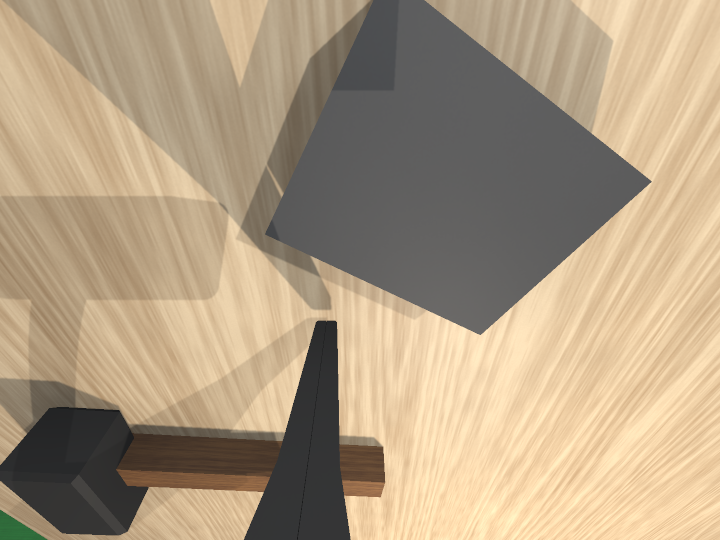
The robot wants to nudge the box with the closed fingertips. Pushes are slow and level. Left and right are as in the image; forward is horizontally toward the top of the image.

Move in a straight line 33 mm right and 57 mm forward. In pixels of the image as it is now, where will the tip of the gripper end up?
(410, 208)

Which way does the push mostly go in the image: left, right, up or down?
up

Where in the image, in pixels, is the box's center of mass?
(437, 189)

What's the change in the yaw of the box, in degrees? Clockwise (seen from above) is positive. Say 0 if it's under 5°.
0

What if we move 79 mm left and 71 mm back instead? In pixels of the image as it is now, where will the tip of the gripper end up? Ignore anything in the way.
(197, 413)

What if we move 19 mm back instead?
(329, 353)

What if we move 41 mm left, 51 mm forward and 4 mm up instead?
(199, 226)
